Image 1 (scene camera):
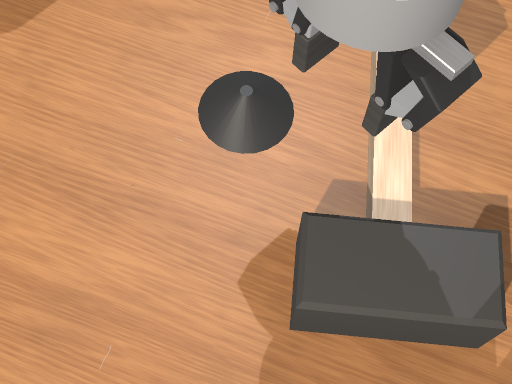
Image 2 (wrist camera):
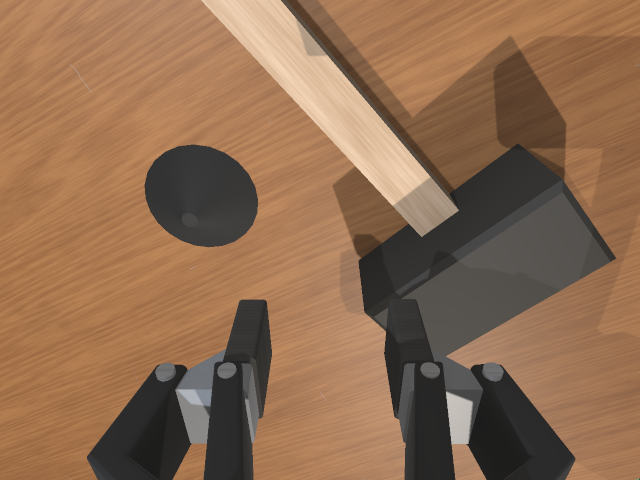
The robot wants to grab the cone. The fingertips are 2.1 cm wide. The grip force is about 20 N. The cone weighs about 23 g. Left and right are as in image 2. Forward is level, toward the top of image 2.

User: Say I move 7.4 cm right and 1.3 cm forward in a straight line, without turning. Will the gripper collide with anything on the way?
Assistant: No
